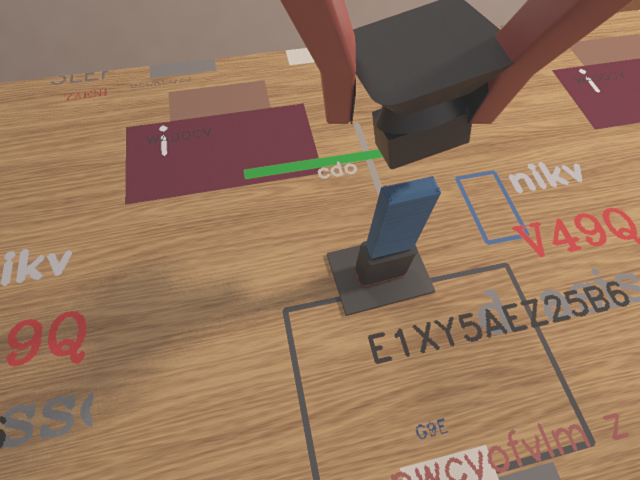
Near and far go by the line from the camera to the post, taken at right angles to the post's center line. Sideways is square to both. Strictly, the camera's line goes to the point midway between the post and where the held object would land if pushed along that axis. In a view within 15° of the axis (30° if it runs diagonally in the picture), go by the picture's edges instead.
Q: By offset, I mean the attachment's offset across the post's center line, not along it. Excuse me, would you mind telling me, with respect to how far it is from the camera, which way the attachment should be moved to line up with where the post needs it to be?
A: Nearer the camera
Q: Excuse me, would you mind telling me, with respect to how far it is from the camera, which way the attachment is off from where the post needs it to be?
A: Too far from the camera
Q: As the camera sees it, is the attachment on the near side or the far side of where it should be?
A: the far side
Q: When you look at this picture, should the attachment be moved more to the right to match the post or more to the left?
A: right
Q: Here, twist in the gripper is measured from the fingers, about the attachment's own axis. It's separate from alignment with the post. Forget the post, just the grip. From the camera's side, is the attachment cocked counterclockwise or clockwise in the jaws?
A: counterclockwise
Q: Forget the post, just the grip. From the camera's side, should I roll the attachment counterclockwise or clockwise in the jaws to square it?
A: clockwise
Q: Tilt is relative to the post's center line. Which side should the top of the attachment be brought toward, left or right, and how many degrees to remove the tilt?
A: Right, 14°
